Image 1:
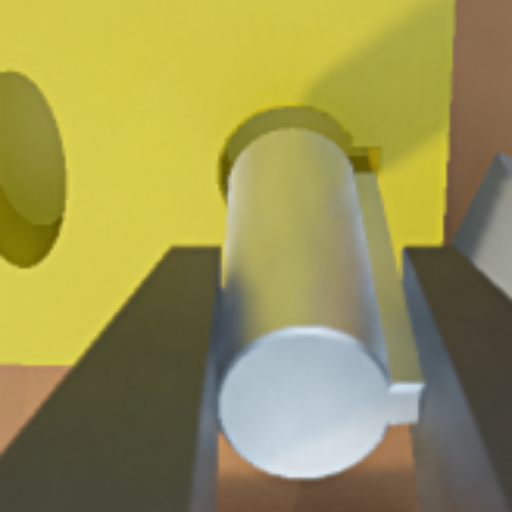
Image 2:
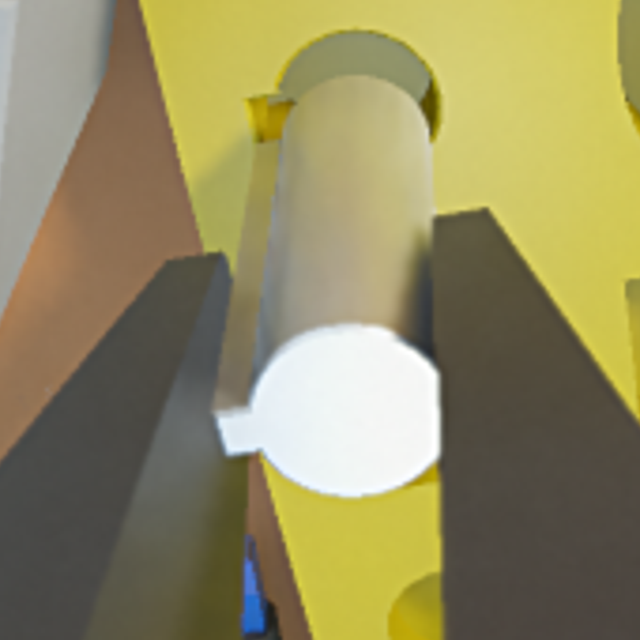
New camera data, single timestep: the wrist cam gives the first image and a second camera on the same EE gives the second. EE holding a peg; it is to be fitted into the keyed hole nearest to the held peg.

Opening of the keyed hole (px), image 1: (289, 173)
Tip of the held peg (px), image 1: (292, 187)
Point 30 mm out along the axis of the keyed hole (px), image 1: (294, 264)
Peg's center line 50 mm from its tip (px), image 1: (303, 374)
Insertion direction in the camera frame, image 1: [0.00, -0.33, 0.94]
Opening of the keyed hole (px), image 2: (356, 110)
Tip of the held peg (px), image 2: (355, 142)
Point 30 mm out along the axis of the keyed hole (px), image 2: (353, 223)
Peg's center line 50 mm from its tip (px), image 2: (351, 376)
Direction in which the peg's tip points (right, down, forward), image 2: [-0.03, -0.46, 0.89]
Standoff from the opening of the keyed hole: 8 mm
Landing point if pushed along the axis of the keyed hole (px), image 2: (356, 117)
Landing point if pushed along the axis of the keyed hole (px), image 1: (290, 167)

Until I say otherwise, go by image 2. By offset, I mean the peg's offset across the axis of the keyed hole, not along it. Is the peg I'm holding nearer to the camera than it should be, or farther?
It's farther than it should be.

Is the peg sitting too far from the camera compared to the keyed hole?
Yes

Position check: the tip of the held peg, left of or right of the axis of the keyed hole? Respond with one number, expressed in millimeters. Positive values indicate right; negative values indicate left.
0

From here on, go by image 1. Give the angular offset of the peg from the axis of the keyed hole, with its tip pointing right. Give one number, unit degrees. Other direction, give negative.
0
